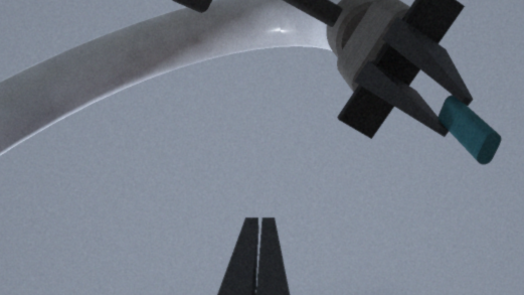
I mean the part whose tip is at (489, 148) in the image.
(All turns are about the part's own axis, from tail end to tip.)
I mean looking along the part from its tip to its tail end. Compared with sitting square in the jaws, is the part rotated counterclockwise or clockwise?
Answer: Counterclockwise

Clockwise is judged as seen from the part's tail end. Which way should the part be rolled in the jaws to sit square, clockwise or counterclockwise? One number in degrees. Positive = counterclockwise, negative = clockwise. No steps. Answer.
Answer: +15
